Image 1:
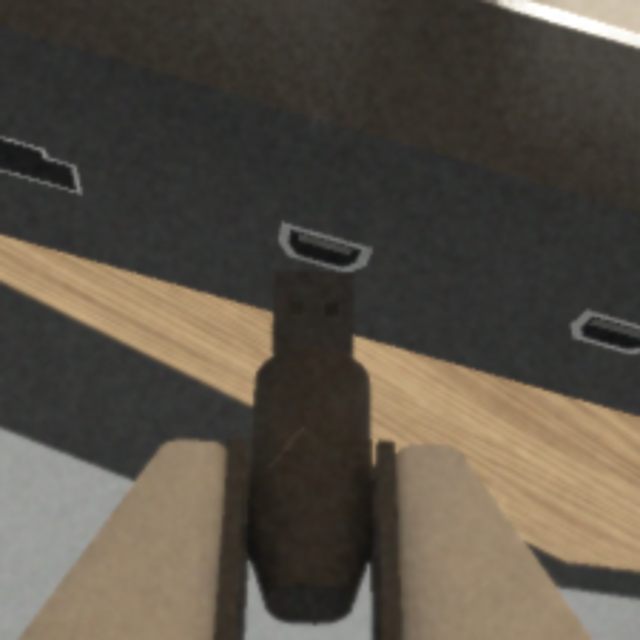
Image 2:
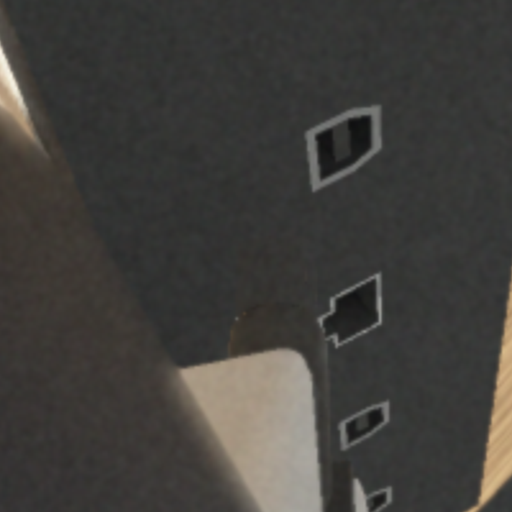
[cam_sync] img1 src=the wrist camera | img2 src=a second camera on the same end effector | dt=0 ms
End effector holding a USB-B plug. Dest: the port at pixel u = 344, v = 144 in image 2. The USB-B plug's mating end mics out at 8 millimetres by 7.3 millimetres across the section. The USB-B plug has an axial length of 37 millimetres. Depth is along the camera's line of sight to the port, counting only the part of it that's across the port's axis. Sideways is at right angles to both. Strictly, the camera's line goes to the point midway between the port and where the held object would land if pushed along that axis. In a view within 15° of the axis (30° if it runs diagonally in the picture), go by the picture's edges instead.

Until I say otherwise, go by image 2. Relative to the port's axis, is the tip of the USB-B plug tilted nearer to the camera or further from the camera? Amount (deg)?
further, 20°

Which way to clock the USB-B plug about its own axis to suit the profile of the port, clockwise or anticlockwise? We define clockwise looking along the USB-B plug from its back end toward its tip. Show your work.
Across its tip, its midline runs from [249, 266] to [310, 252]
Matched to the port, that would run from [248, 262] to [311, 256]
So it's rolled about 9° anticlockwise
Final answer: clockwise

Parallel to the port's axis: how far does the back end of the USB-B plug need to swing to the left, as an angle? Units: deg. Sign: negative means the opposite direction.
-23
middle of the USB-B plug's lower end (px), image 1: [313, 295]
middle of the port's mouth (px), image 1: [322, 250]
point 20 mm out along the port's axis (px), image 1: [278, 408]
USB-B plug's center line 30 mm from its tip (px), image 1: [310, 532]
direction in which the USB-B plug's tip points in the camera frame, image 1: [0.01, -0.77, 0.64]
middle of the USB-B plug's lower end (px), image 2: [279, 259]
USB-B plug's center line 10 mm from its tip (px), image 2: [279, 323]
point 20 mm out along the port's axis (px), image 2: [435, 255]
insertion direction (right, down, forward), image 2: [-0.48, -0.73, 0.49]
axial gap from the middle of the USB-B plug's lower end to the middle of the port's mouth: 10.8 mm
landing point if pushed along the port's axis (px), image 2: [236, 198]
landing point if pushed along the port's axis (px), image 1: [339, 202]

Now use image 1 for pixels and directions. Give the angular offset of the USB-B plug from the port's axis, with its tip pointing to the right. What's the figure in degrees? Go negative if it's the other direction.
-10

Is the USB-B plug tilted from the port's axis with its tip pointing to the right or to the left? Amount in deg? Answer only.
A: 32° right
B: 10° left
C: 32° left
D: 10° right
B
